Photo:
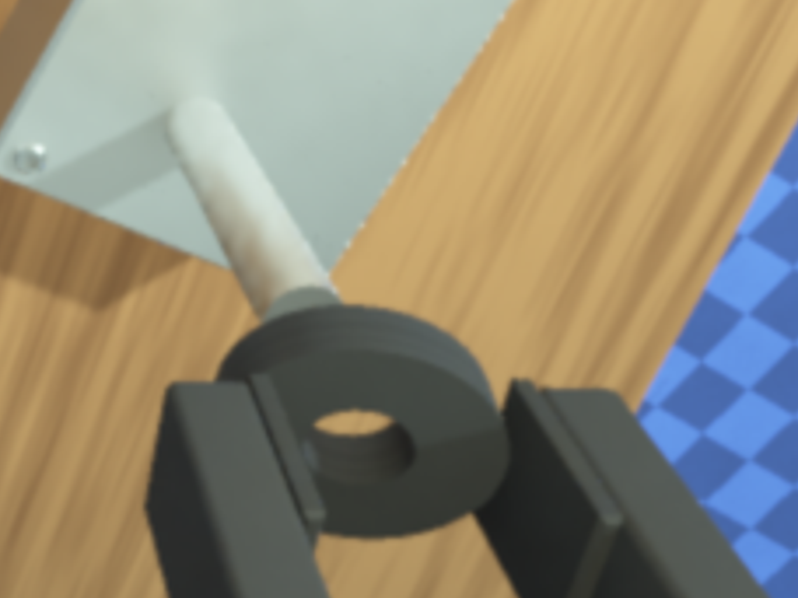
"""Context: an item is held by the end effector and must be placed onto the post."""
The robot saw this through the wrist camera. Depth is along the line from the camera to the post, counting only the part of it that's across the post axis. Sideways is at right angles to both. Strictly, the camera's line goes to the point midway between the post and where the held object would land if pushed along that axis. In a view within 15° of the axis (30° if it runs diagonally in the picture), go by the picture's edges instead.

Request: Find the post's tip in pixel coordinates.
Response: [305, 321]
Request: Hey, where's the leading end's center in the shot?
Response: [348, 399]
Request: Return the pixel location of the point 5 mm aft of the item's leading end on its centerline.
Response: [357, 441]
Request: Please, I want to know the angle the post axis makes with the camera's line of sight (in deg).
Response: 43°
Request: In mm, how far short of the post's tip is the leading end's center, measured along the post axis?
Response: 11.6 mm
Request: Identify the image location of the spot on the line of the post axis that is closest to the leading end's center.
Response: [348, 397]
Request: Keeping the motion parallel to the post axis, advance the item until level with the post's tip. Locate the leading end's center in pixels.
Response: [305, 322]
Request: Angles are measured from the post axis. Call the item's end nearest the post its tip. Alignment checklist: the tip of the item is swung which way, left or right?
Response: right
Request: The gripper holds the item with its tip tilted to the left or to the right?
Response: The tip is tilted to the right.
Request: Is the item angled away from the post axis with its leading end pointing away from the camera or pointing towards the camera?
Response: Towards
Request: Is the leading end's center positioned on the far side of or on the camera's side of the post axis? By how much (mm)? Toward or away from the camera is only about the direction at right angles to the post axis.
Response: Far side, 0.2 mm
